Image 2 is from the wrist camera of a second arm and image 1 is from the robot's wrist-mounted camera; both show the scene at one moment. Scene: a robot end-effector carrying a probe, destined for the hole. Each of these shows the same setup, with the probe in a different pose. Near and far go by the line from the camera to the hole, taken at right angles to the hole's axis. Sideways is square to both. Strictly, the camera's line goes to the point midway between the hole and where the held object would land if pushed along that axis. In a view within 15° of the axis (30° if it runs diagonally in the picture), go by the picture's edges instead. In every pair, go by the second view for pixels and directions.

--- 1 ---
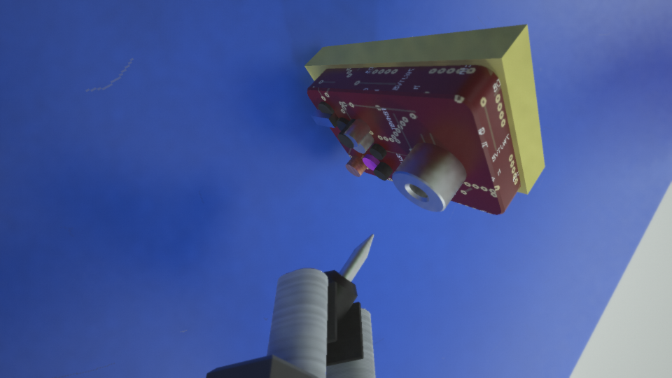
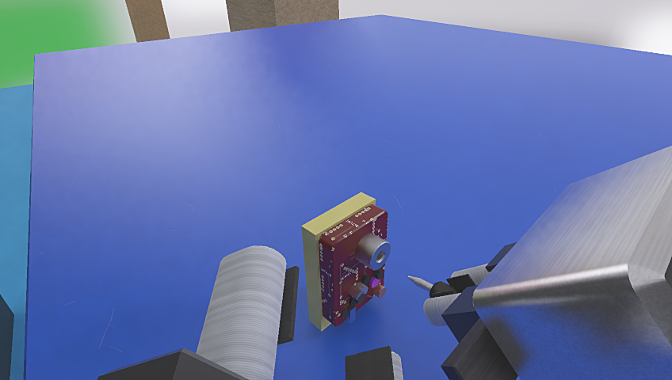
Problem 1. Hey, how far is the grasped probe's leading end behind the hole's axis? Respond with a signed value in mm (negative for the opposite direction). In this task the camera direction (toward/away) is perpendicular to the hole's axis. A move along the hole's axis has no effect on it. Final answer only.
6.8
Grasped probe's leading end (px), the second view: (407, 276)
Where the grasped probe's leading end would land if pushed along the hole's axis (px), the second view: (384, 262)

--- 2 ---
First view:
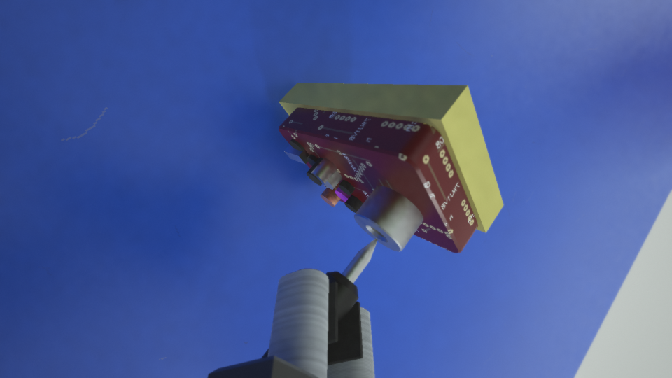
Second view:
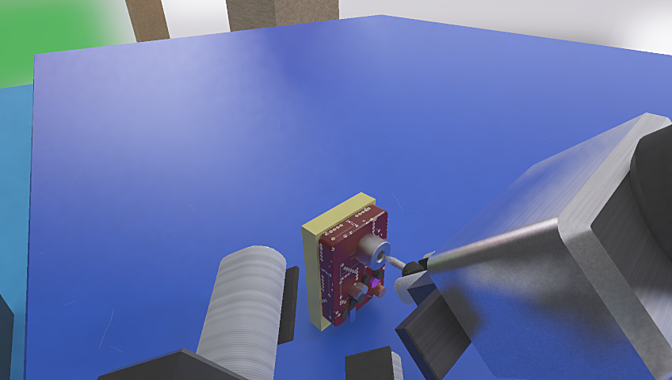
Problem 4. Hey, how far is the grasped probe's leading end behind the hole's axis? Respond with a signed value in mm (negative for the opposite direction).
1.0
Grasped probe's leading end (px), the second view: (384, 255)
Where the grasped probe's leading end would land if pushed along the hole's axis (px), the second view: (382, 255)

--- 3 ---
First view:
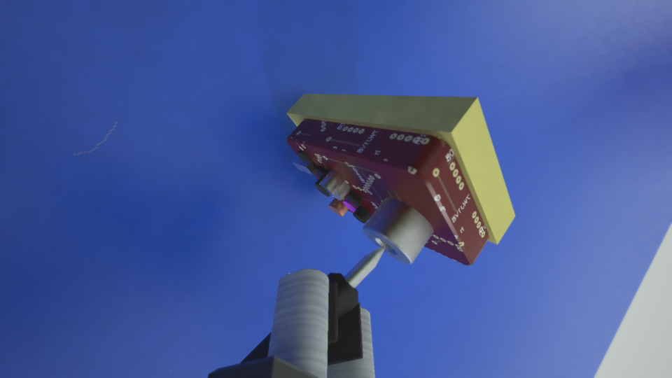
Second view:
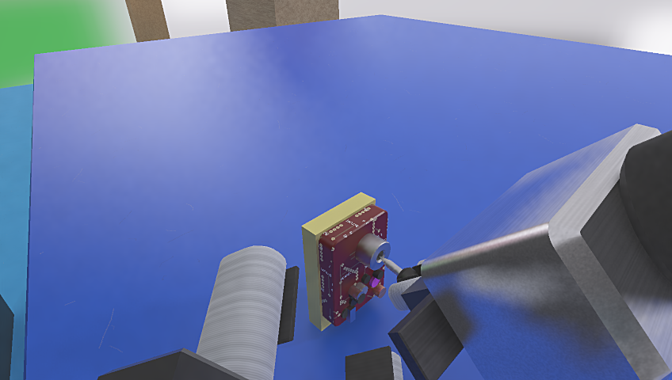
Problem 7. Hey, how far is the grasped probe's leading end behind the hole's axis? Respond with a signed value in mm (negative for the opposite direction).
-1.4
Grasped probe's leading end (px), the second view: (379, 256)
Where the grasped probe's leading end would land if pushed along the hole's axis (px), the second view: (379, 256)

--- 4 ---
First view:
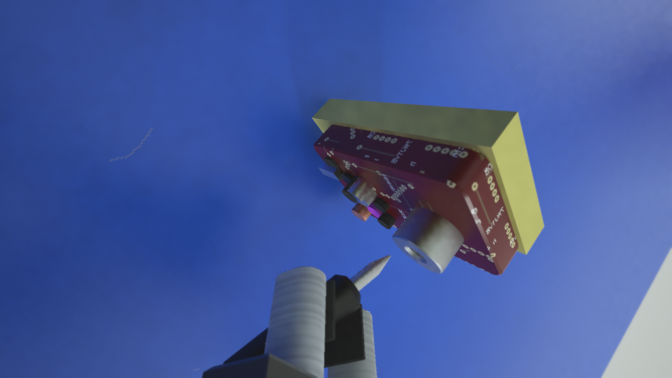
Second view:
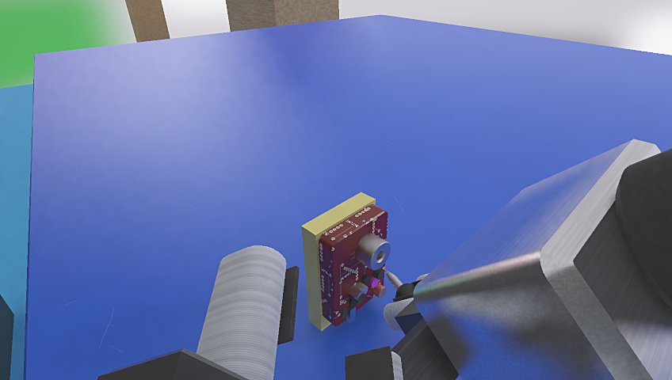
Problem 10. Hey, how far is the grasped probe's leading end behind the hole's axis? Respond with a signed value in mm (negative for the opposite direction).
3.6
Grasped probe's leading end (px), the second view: (385, 270)
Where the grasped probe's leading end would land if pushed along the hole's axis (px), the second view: (378, 266)
